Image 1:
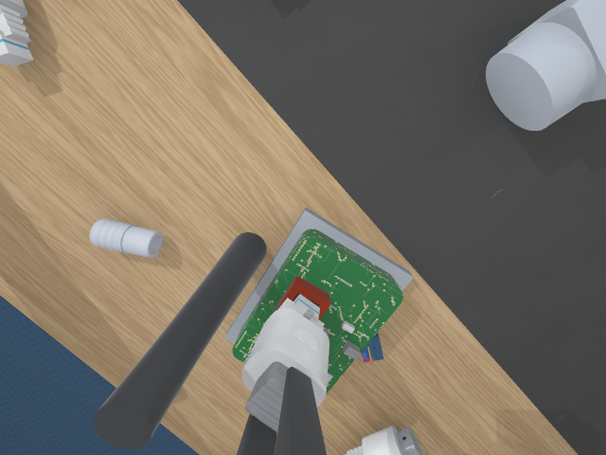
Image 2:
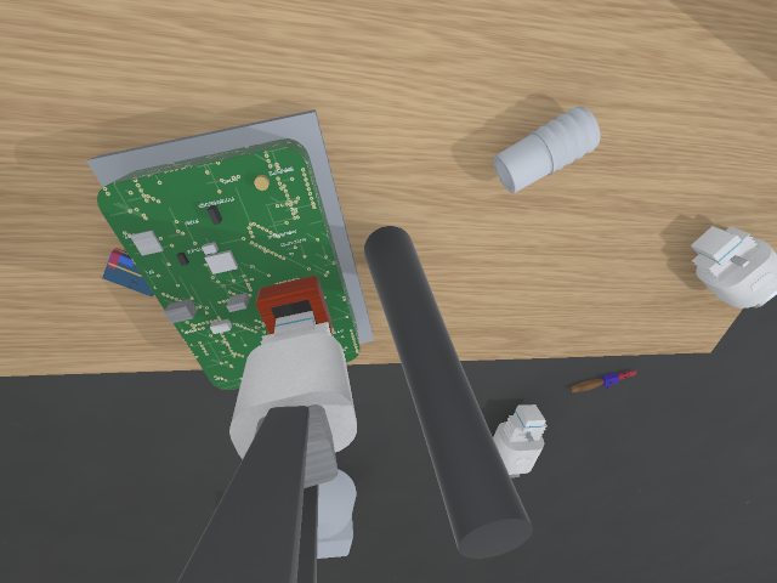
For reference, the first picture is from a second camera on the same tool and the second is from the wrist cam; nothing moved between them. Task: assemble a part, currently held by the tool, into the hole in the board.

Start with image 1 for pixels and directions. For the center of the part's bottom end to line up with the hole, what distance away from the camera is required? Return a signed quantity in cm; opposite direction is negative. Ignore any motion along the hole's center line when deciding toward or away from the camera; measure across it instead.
0.3

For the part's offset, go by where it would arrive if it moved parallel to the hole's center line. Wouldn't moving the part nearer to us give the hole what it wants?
No

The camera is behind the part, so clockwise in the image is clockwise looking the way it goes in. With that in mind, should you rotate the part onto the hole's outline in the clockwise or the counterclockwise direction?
Rotate it in the counterclockwise direction.

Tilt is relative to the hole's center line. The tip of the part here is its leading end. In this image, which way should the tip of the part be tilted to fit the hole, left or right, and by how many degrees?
Left, 5 degrees

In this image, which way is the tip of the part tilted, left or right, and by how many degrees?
Right, 5 degrees

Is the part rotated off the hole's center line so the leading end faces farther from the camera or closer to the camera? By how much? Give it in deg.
2° closer

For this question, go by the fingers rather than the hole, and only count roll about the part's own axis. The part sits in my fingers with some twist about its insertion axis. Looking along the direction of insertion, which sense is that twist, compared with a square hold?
Counterclockwise

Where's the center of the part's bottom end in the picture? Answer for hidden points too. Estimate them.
[303, 308]

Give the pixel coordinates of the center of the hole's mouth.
[302, 308]

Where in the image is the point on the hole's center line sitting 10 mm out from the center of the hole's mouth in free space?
[301, 317]

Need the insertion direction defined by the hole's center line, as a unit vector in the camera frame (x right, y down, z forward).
[0.06, -0.27, 0.96]

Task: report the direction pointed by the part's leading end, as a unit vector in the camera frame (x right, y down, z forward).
[0.15, -0.29, 0.95]

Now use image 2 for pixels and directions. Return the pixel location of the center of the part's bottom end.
[298, 328]

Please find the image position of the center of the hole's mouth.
[295, 318]

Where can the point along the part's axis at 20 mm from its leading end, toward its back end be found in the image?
[298, 355]

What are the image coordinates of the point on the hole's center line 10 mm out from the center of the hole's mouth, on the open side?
[293, 332]

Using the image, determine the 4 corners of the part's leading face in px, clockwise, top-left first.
[277, 318], [311, 310], [318, 338], [286, 345]

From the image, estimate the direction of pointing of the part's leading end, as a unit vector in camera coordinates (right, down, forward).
[-0.21, -0.45, 0.87]

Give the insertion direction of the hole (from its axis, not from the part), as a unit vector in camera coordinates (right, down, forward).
[-0.16, -0.52, 0.84]

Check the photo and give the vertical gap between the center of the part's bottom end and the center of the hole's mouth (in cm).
0.4

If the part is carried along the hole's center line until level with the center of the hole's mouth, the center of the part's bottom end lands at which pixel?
[299, 322]

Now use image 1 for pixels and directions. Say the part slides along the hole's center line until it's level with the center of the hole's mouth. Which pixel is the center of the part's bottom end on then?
[303, 305]

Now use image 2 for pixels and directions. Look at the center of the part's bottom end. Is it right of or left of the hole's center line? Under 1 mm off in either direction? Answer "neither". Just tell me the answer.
right
